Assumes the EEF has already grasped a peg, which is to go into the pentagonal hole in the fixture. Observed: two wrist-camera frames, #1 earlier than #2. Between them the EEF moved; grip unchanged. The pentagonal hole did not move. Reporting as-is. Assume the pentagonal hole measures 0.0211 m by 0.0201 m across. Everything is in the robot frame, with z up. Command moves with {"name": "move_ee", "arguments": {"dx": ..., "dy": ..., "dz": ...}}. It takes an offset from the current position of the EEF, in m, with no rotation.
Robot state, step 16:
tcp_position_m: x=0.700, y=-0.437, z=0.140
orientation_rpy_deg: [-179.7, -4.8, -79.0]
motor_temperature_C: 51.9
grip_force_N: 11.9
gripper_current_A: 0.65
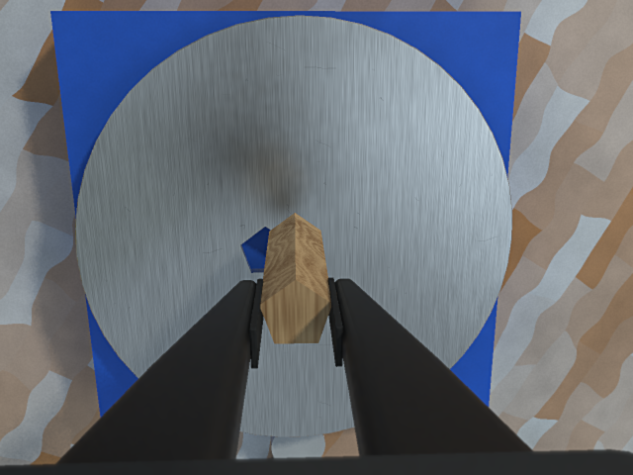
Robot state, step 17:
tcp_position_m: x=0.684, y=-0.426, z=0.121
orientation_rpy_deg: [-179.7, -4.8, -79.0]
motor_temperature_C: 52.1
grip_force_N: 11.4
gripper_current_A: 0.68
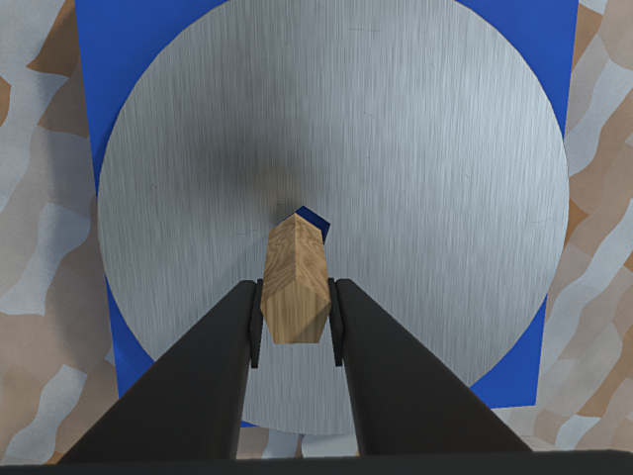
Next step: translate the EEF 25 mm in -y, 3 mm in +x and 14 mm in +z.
{"name": "move_ee", "arguments": {"dx": 0.003, "dy": -0.025, "dz": 0.014}}
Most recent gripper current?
0.68 A
